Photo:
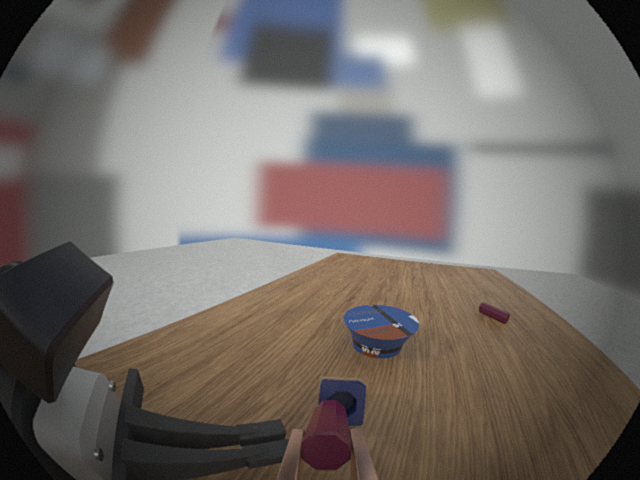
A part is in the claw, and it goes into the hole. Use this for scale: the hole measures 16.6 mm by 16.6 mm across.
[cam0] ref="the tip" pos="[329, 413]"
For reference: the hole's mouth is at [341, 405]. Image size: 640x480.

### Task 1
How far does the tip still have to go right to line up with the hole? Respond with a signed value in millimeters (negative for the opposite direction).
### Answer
+6.5
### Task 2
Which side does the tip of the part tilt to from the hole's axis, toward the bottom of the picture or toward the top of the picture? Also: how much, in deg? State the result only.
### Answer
up, 2 degrees
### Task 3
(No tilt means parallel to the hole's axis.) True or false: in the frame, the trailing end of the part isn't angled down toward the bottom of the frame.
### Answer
False
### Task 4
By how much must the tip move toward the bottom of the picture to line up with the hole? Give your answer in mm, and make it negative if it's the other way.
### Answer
-2.6
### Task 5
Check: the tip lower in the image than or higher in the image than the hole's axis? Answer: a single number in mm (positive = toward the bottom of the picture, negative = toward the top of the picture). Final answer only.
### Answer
+2.6
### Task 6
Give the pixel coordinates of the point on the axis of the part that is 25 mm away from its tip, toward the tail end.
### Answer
[328, 427]
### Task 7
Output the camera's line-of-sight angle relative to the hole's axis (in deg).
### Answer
13 degrees
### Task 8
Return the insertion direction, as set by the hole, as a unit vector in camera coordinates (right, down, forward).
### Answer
[0.03, 0.50, 0.86]
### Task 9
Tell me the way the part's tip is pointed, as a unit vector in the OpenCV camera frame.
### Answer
[0.07, 0.48, 0.88]
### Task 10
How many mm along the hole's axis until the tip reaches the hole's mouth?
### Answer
Unclear when looking along the axis: about 0 to 13 mm. A look from the side would help.
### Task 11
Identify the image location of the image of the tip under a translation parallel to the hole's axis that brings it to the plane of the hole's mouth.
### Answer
[329, 409]
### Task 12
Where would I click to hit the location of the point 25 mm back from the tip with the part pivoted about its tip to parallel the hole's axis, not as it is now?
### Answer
[330, 426]
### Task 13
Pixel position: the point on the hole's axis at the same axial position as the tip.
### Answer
[342, 408]
